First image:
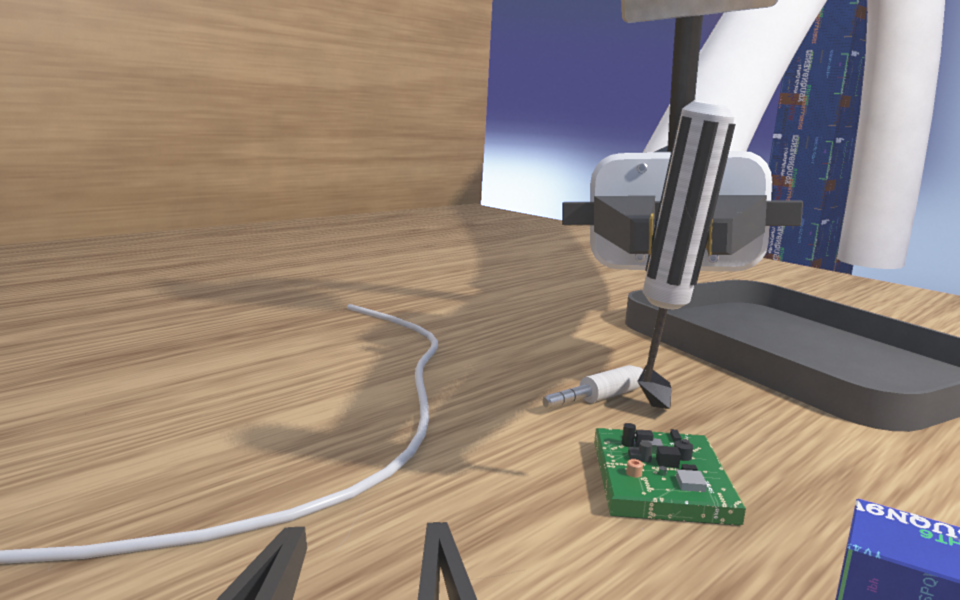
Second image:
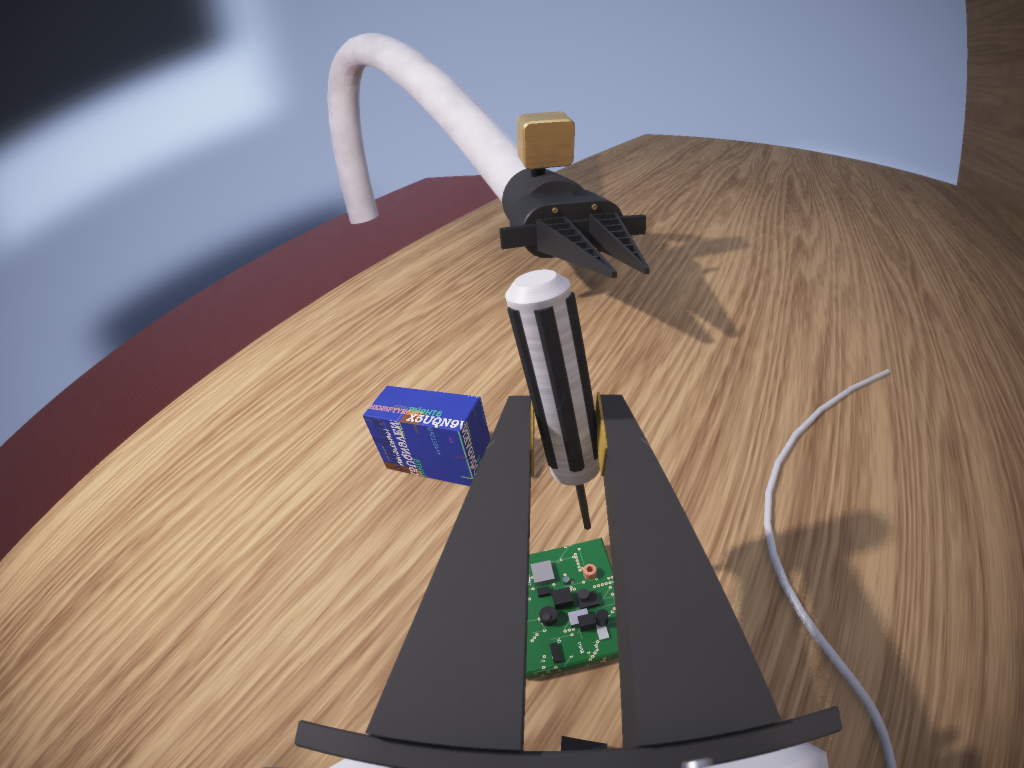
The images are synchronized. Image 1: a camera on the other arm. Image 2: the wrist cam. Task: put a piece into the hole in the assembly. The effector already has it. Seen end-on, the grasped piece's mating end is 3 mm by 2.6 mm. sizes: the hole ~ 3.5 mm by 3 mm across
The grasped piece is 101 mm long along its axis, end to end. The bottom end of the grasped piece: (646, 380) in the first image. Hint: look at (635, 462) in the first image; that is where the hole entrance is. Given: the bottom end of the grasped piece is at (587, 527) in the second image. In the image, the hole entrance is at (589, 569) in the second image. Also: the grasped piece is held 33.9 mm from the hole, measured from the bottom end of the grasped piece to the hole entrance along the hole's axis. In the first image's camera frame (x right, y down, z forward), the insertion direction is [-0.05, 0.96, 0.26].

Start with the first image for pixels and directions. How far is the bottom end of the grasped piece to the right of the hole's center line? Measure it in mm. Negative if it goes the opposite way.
0.6

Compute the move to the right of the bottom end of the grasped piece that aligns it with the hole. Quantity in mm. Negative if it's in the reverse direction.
-0.6

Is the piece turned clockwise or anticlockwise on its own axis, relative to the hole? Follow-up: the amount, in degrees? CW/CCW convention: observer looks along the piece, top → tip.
Hard to tell from this view: somewhere between 37.0° clockwise and 3.0° anticlockwise. A closer look or another angle would help.

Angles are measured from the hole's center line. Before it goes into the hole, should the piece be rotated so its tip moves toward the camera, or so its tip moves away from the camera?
It should be rotated so its tip moves toward the camera.

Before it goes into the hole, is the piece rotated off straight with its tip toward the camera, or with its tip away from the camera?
It's rotated with its tip away from the camera.

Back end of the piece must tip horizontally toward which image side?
Left

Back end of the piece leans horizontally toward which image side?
Right

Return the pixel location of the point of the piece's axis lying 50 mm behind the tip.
(676, 252)

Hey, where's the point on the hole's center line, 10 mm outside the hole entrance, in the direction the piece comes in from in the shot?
(638, 438)

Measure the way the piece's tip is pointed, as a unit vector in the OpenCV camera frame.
[-0.13, 0.93, 0.33]

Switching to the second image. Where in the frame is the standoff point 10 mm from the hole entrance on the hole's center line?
(589, 557)

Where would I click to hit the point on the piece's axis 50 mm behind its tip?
(568, 430)

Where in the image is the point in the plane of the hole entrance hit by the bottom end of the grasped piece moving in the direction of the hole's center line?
(588, 569)

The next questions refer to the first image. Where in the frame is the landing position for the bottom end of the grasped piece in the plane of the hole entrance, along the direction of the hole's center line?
(636, 462)

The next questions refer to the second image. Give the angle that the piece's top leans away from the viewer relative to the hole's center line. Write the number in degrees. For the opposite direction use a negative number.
2.9

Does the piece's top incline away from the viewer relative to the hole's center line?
yes
